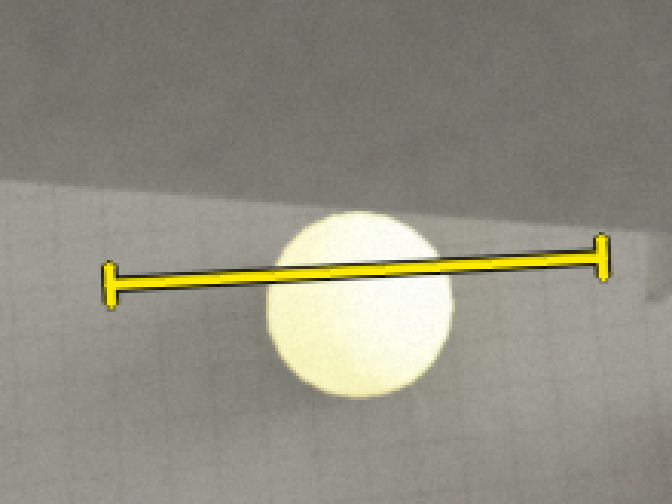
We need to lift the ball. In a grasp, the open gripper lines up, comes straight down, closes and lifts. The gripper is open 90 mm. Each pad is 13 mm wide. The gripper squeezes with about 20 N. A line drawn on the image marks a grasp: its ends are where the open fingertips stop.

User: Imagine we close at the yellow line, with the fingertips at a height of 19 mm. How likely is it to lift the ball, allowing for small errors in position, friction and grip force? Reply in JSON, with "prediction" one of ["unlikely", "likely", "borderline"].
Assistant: {"prediction": "likely"}
